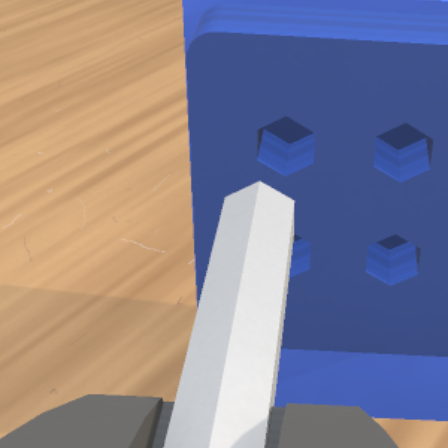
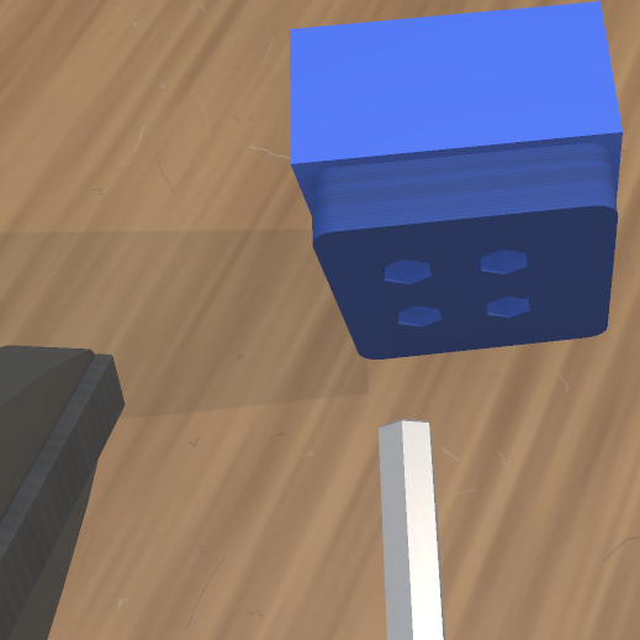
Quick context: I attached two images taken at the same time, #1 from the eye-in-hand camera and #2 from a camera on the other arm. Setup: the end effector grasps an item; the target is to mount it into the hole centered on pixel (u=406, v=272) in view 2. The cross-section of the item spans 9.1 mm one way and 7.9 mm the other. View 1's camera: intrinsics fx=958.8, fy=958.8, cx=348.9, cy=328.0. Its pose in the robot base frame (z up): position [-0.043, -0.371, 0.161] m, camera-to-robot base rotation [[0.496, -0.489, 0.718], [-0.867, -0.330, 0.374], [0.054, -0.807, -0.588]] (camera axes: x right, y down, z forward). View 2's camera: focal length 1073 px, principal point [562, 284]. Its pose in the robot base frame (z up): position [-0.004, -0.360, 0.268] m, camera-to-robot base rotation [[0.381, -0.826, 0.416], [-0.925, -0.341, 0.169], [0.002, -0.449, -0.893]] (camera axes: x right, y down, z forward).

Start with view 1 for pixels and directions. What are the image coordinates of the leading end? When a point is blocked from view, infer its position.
[260, 214]

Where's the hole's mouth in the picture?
[285, 146]

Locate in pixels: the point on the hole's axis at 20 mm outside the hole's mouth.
[275, 214]

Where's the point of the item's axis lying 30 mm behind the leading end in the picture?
[231, 376]

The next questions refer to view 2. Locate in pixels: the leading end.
[405, 427]

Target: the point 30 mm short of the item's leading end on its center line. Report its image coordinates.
[416, 622]

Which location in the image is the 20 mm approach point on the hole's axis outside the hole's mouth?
[412, 377]

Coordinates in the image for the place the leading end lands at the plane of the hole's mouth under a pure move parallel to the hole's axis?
[396, 256]

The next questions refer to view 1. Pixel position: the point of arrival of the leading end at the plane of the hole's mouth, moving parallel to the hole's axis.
[279, 107]

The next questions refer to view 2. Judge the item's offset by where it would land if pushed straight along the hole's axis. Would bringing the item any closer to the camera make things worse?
Yes

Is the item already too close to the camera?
Yes

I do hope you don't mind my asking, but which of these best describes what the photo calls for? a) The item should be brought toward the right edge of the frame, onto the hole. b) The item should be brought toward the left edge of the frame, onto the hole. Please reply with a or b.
a

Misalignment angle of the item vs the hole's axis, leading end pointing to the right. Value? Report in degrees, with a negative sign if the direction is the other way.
0

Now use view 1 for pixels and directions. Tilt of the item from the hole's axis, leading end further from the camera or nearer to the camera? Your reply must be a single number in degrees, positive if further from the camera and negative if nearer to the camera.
0
